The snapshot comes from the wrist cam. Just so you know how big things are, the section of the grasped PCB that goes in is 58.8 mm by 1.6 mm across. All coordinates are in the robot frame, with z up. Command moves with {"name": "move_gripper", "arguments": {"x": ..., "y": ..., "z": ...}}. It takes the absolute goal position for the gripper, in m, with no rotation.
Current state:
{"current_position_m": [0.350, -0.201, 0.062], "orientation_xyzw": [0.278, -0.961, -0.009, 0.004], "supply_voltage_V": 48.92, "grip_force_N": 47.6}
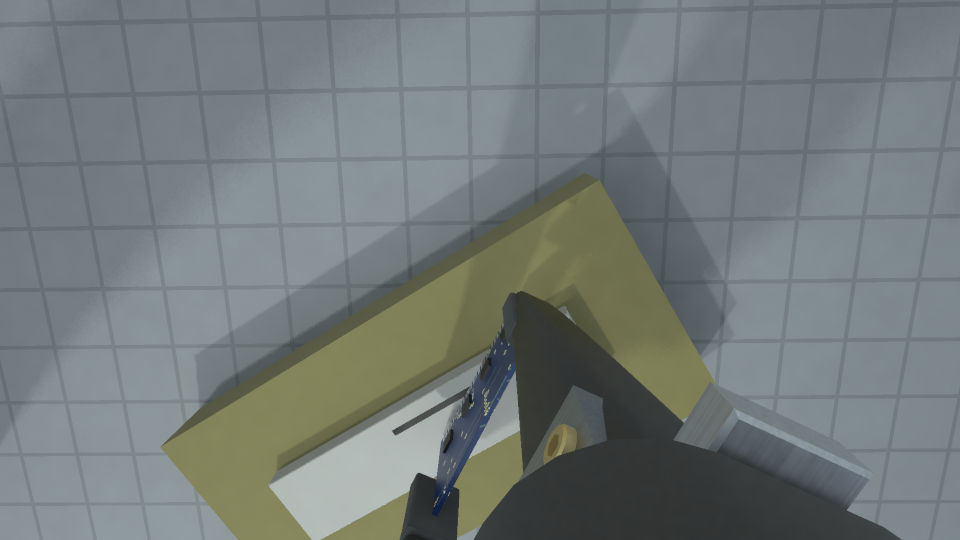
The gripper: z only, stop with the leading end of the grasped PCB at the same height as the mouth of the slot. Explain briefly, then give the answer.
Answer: Now at [0.350, -0.201, 0.062]
Move by [0.000, 0.000, -0.002]
x: 0.350 + 0.000 = 0.350
y: -0.201 + 0.000 = -0.201
z: 0.062 - 0.002 = 0.060
Final answer: {"name": "move_gripper", "arguments": {"x": 0.350, "y": -0.201, "z": 0.060}}
